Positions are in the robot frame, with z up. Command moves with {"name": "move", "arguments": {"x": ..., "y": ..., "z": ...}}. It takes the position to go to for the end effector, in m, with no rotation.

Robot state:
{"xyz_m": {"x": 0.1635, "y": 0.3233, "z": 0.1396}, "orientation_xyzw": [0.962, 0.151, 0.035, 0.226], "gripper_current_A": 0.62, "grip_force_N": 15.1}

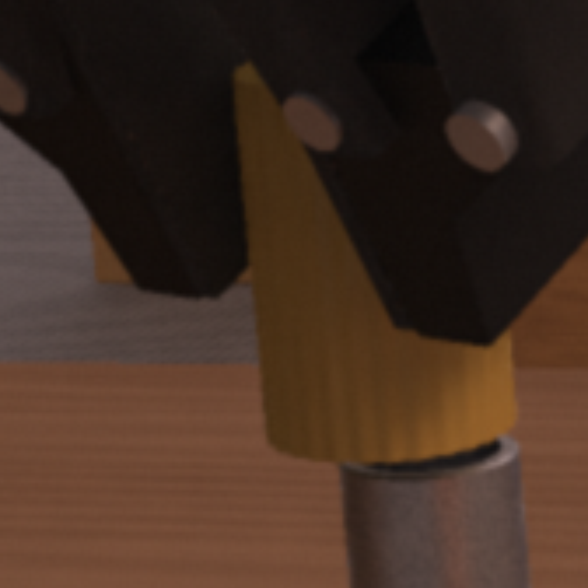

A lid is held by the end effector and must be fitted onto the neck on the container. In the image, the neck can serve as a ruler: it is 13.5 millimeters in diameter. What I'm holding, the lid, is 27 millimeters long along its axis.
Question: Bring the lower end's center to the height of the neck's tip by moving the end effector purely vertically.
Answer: {"name": "move", "arguments": {"x": 0.1635, "y": 0.3233, "z": 0.1369}}
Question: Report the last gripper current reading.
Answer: 0.62 A
